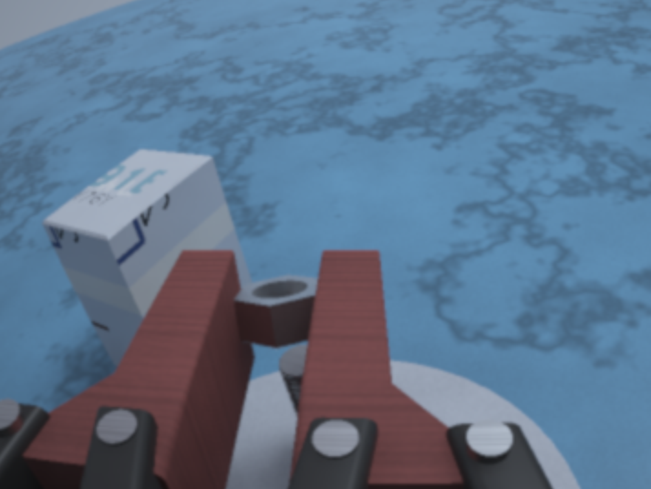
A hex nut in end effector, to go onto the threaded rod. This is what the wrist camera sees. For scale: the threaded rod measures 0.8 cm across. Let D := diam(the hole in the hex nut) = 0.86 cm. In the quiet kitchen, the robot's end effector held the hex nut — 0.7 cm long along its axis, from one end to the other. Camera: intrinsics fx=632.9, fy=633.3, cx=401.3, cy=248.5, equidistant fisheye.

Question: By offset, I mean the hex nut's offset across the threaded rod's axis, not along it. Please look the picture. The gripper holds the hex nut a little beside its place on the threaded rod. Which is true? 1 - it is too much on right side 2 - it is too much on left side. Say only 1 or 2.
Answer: 2

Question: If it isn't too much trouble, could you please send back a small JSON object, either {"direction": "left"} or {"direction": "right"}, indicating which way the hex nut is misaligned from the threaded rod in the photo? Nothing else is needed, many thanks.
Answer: {"direction": "left"}

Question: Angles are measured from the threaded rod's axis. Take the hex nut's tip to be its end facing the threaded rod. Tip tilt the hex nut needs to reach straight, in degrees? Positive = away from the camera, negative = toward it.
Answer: +19°

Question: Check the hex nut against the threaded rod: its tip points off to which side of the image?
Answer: Left

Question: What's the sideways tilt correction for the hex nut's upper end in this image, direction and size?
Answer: Left, 9°

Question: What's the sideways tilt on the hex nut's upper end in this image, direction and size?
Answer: Right, 9°

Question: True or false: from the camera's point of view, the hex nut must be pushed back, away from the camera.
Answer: True
